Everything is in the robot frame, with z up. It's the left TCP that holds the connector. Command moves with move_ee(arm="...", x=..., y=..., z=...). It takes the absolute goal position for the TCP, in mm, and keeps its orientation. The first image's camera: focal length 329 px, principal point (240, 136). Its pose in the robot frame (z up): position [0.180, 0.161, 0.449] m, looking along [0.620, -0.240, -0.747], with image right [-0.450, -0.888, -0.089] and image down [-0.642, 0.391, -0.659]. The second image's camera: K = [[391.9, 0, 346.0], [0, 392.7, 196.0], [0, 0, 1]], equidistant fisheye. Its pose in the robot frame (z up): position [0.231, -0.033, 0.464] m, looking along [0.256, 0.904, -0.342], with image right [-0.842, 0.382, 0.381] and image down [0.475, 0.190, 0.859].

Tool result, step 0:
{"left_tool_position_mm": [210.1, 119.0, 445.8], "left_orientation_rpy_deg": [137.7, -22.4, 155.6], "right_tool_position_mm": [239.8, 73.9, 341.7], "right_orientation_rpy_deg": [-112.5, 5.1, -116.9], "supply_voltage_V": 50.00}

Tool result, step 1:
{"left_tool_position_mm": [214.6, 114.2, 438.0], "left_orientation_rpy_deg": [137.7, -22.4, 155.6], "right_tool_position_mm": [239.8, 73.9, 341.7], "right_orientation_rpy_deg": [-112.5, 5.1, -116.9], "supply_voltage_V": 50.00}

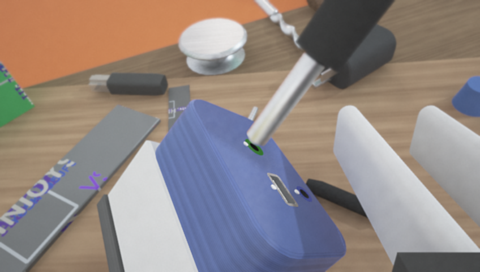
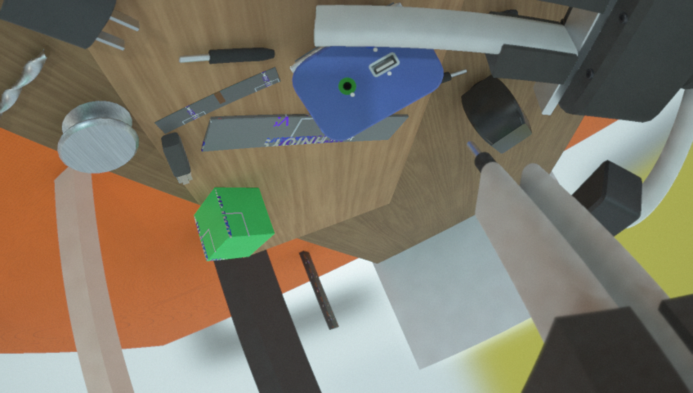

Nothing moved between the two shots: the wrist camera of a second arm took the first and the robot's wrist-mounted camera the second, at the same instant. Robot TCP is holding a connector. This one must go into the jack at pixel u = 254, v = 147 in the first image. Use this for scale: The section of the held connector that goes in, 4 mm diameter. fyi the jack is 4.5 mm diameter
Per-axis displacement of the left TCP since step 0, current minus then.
[4.5, -4.8, -7.8]
